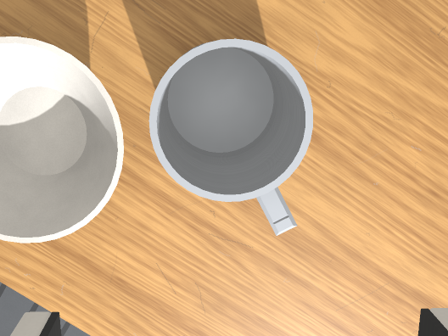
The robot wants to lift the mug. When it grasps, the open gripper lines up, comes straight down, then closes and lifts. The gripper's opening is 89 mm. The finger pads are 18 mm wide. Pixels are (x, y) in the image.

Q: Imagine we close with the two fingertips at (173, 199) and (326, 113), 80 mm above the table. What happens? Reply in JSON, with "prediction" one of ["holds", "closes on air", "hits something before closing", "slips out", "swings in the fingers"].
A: {"prediction": "holds"}
